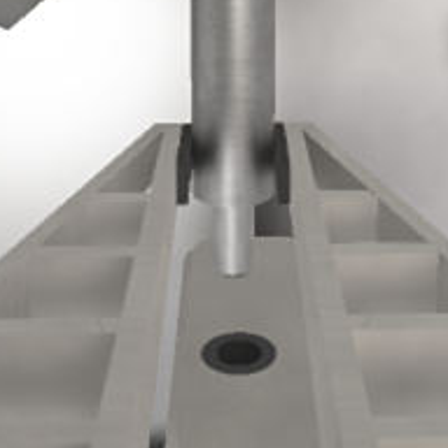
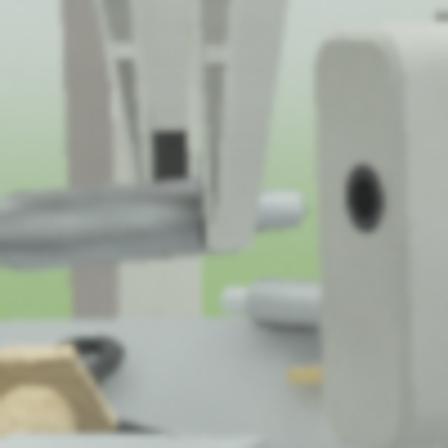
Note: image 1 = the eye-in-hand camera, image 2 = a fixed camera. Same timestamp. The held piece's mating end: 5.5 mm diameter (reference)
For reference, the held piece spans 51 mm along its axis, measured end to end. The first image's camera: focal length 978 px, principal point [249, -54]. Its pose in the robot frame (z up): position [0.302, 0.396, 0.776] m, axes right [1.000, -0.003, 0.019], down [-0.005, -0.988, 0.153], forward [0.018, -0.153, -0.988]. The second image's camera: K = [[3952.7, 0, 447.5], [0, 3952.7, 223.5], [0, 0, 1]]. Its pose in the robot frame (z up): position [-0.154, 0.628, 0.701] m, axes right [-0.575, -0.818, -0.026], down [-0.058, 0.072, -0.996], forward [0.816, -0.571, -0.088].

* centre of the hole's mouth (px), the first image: [238, 353]
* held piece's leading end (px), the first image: [233, 270]
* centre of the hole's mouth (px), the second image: [364, 198]
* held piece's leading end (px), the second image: [298, 208]
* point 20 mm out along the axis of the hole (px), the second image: [242, 208]
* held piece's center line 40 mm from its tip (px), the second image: [43, 229]
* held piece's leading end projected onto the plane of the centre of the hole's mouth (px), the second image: [367, 202]
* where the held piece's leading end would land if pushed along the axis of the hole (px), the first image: [234, 350]

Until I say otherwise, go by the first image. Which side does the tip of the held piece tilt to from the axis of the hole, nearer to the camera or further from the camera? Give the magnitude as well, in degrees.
0.0 degrees

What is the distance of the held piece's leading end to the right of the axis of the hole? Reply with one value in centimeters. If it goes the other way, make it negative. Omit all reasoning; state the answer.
-0.06

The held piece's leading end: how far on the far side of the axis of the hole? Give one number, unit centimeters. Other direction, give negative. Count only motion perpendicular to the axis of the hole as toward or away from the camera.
0.06

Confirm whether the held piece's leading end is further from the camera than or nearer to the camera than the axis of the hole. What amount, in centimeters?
further, 0.06 cm

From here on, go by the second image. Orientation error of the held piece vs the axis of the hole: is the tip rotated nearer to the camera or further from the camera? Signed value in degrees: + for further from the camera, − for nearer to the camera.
0.0

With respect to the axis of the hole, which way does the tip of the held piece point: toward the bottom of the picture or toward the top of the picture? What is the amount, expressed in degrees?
0.0 degrees
